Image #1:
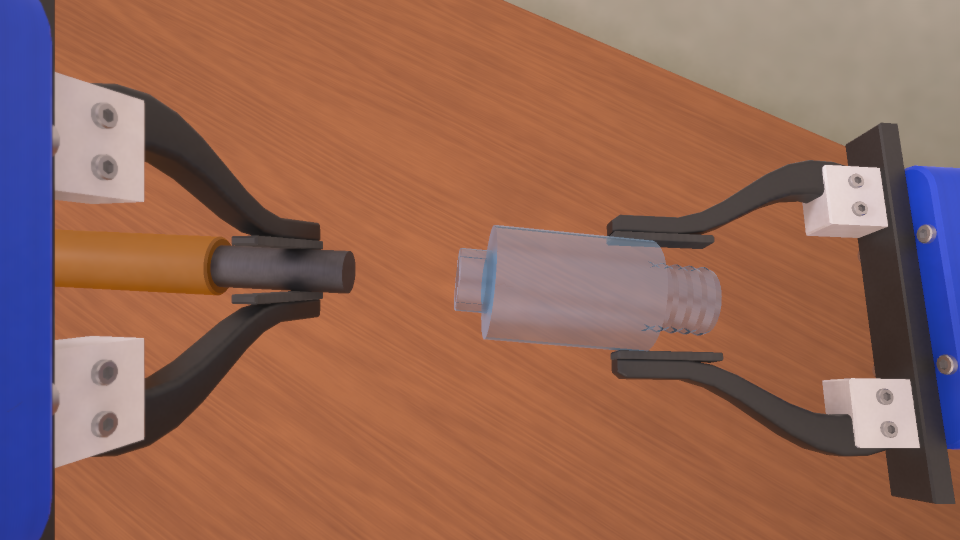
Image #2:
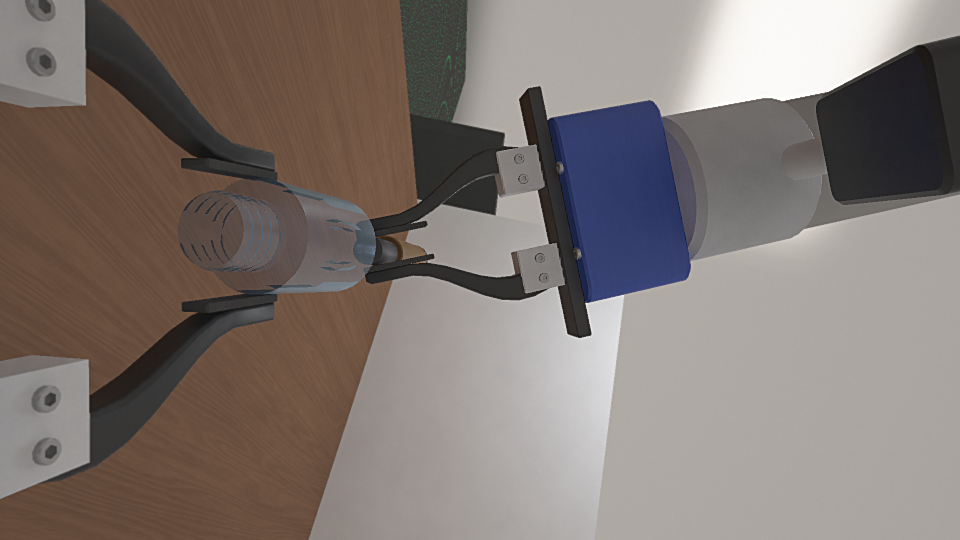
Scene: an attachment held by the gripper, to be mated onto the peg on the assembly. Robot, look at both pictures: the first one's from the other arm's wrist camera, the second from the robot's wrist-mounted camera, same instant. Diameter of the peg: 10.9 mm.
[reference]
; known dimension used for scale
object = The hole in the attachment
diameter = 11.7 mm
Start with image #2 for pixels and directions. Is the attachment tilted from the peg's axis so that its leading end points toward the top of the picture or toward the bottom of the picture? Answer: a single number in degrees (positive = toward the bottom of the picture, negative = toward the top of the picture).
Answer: 0
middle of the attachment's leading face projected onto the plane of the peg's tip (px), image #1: (351, 273)
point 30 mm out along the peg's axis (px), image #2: (347, 245)
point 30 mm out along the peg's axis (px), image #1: (466, 278)
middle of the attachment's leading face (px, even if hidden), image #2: (343, 246)
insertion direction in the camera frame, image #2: [0.03, 0.01, 1.00]
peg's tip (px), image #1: (349, 272)
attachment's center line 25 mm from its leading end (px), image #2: (304, 241)
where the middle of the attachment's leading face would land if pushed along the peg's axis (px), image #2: (362, 249)
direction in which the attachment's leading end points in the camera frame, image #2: [0.23, 0.02, 0.97]
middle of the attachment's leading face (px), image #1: (457, 279)
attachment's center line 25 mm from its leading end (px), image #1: (554, 288)
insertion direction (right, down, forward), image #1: [-0.99, -0.05, 0.10]

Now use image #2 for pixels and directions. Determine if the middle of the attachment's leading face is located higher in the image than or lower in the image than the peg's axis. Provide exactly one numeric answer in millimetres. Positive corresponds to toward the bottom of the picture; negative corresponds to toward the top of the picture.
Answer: 0

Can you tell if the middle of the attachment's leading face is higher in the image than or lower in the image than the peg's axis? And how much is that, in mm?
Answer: 0 mm

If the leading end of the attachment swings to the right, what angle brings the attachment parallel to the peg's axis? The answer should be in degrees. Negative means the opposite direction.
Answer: -11
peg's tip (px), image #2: (367, 249)

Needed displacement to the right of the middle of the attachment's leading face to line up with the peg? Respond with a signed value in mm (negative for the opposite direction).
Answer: 2

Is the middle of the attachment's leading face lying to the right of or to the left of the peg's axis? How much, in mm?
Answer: 2 mm left

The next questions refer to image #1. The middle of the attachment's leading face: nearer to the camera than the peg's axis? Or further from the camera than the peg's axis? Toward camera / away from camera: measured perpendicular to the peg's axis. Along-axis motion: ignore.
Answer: further
